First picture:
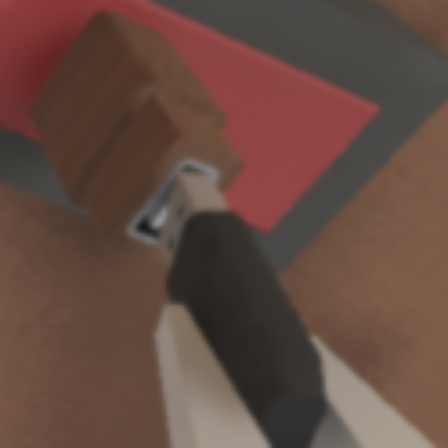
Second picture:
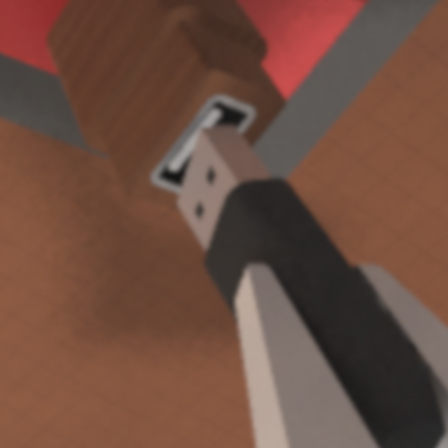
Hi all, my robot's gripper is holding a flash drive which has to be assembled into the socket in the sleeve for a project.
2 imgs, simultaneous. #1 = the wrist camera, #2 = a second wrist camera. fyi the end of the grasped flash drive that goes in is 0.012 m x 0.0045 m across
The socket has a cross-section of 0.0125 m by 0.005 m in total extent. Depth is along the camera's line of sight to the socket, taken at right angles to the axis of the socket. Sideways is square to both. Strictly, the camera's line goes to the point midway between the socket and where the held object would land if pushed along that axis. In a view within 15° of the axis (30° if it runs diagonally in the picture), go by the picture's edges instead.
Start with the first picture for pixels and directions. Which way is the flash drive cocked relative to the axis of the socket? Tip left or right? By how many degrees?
3 deg right
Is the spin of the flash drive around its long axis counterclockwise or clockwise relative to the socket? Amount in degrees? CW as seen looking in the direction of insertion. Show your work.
Across its tip, its midline runs from (166, 208) to (198, 210)
Matched to the socket, that would run from (169, 203) to (195, 215)
So it's rolled about 23° counterclockwise
Answer: 23 deg counterclockwise
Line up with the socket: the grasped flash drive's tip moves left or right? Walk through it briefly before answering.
Tip at (182, 209), socket at (171, 203)
Gap along the axis ≈ 3.0 mm
Pushed straight in, it lands at (175, 198)
Its miss has a component of 5.8 px right
Scale that way ≈ 7.39 px/mm
Offset = 5.8 / 7.39 = 0.8 mm
Answer: left
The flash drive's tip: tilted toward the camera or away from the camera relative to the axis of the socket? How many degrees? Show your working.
If it were straight, the flash drive would be seen about 40° from end-on
It's seen about 33° from end-on
Its tail end leans 40 - 33 = 7° toward the camera, so its tip points away from the camera
Answer: 7 deg away
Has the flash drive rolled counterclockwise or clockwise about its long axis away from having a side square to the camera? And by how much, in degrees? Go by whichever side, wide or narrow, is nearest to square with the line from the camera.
34 deg clockwise
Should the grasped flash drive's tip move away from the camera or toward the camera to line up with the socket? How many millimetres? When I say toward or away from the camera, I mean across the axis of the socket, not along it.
0.4 mm away
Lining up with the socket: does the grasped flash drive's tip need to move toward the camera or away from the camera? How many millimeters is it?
0.4 mm away
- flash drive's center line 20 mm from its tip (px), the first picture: (219, 286)
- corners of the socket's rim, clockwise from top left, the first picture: (185, 163), (213, 175), (159, 240), (131, 229)
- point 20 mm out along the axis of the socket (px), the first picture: (221, 284)
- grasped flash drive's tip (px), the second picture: (204, 164)
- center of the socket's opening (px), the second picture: (202, 146)
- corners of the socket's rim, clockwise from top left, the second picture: (216, 99), (249, 113), (188, 190), (156, 177)
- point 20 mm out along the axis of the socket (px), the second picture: (253, 241)
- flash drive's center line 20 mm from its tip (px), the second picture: (274, 269)
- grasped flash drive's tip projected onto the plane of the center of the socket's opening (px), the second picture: (197, 151)
